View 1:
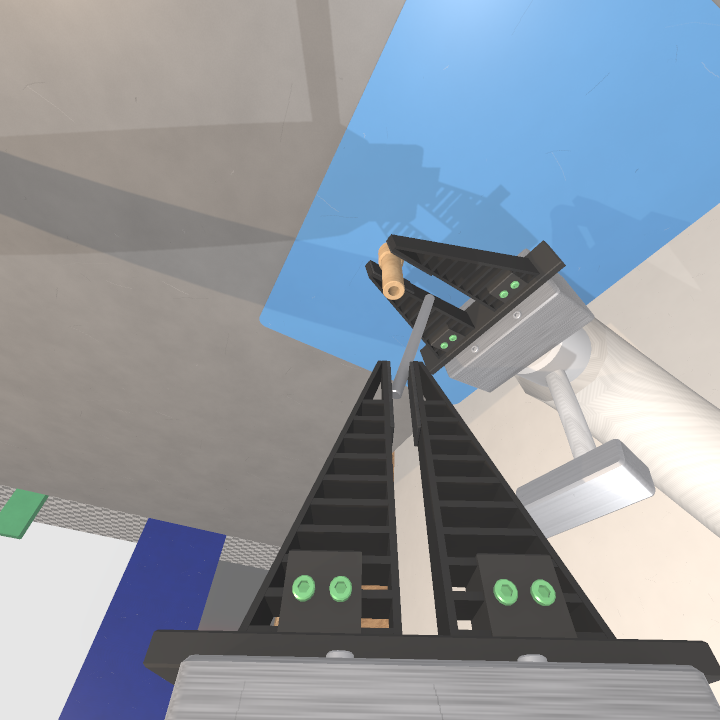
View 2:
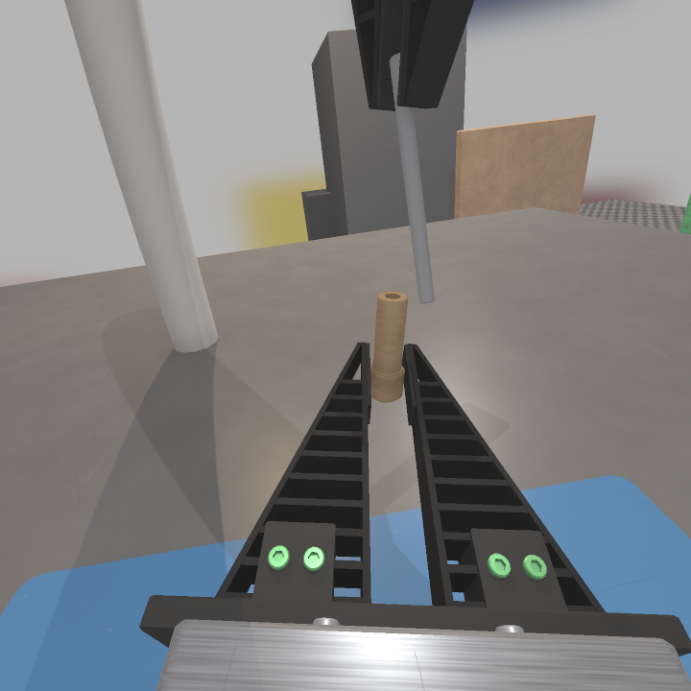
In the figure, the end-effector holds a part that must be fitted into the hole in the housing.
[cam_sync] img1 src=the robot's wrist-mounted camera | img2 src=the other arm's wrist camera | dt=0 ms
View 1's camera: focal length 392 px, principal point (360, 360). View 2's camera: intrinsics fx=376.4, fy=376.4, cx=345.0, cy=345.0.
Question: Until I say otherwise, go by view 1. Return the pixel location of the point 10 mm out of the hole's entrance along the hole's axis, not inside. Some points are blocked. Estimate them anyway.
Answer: (394, 302)

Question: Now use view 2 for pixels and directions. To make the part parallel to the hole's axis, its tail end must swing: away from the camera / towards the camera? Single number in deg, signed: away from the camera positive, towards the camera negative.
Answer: -12

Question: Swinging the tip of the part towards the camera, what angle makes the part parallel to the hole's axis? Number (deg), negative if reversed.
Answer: -12

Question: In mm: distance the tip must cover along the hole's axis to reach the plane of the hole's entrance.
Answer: 3.5 mm

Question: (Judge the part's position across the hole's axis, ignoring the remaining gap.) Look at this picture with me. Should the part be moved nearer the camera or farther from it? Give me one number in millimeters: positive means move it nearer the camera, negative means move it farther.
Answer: -13.0 mm

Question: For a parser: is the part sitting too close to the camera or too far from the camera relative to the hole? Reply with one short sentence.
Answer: It is too close to the camera.

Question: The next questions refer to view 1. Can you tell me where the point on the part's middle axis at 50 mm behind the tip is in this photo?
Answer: (405, 366)

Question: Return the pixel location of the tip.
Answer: (429, 297)

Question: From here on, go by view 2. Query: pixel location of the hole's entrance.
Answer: (392, 296)

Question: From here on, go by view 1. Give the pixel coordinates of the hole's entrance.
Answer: (393, 291)

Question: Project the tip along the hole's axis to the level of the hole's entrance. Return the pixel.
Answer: (429, 293)

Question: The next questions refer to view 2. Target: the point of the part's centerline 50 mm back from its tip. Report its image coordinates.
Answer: (405, 123)

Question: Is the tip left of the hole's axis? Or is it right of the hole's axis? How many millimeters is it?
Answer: right, 11.2 mm

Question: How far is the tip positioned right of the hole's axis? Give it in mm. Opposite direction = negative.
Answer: 11.2

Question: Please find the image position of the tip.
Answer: (427, 302)

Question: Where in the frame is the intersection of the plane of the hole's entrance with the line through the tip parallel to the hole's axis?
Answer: (425, 313)

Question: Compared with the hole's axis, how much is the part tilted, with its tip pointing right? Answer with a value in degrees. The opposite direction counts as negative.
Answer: 13

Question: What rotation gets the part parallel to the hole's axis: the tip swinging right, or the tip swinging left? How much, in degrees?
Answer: left, 13°
